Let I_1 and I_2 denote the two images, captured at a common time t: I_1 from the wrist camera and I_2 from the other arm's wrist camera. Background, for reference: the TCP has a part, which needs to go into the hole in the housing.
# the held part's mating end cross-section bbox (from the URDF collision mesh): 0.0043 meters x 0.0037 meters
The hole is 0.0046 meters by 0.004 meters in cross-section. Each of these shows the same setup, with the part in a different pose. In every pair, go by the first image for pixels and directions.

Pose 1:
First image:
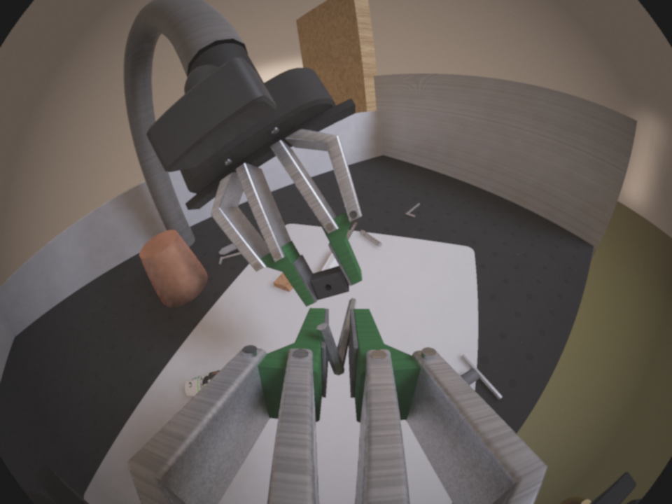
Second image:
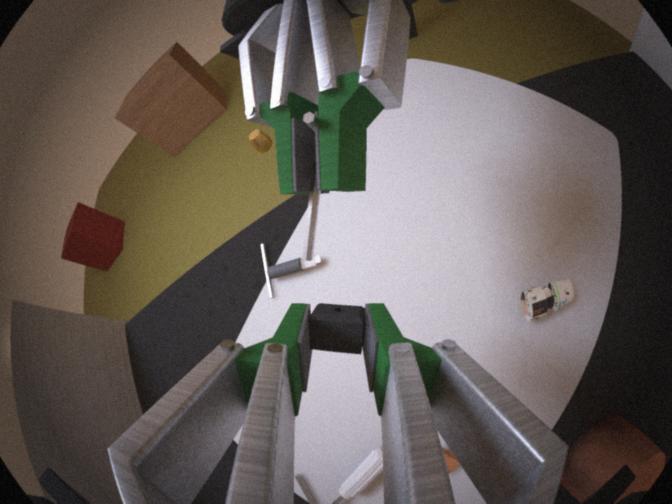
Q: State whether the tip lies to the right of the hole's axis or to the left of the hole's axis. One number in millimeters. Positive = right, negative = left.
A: 15.0

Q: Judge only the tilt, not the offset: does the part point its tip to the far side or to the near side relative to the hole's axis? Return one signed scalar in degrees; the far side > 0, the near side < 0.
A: -3
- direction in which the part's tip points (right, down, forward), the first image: [0.16, -0.28, 0.95]

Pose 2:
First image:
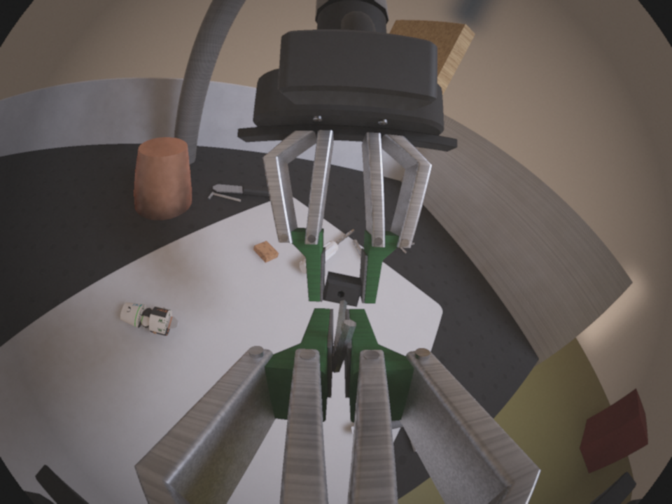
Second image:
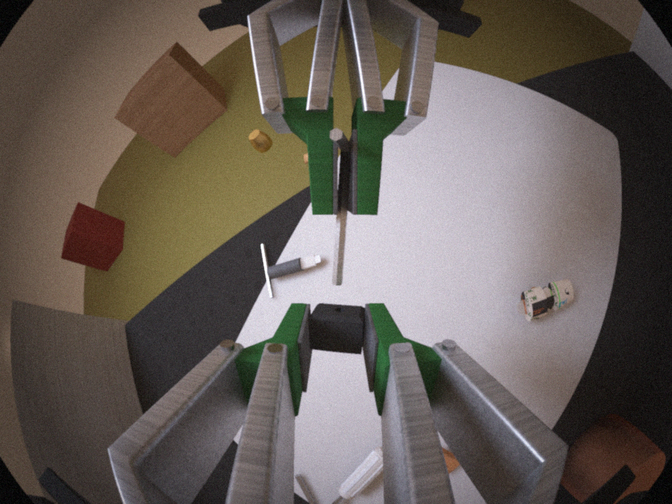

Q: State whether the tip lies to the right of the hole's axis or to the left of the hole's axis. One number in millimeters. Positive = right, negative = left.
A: 1.1

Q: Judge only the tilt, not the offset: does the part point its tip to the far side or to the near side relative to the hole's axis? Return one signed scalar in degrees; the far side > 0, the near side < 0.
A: 1

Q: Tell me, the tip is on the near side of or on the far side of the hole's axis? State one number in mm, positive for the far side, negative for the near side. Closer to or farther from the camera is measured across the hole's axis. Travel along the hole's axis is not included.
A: 0.7
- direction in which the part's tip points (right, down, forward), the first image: [0.07, -0.23, 0.97]

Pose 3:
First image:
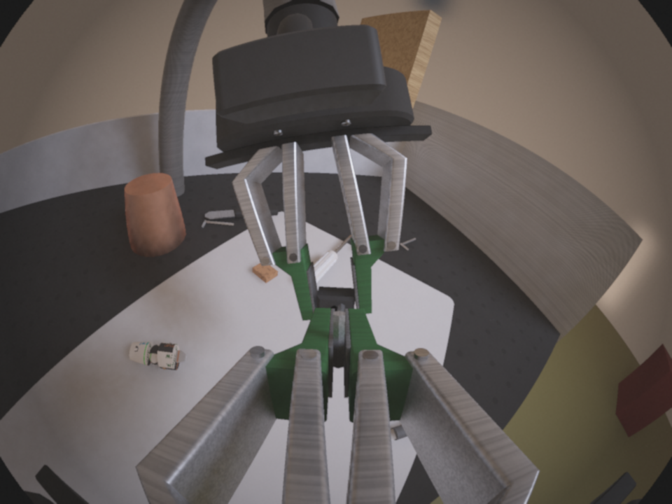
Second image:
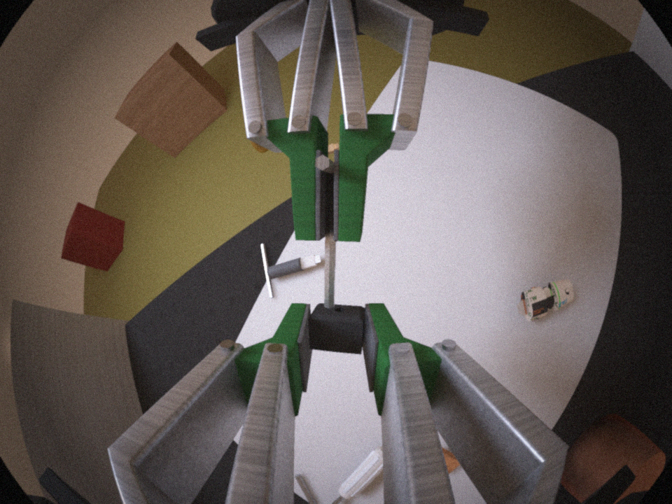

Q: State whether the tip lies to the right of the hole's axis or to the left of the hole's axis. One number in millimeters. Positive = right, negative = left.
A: 3.9

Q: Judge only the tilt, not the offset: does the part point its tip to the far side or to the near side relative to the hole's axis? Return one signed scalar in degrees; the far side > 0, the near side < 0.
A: 4

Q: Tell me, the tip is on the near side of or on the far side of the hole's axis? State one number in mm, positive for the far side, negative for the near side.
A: -2.3
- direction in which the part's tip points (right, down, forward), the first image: [0.04, -0.15, 0.99]
